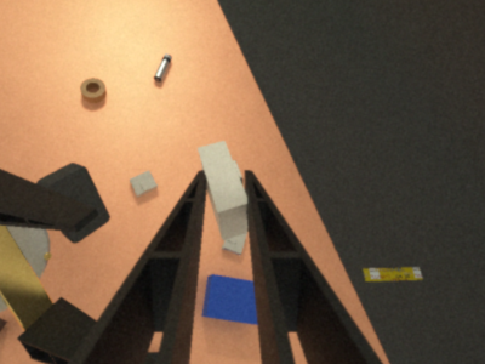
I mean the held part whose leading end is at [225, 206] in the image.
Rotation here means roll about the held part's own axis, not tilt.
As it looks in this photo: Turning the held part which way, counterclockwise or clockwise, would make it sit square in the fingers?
clockwise
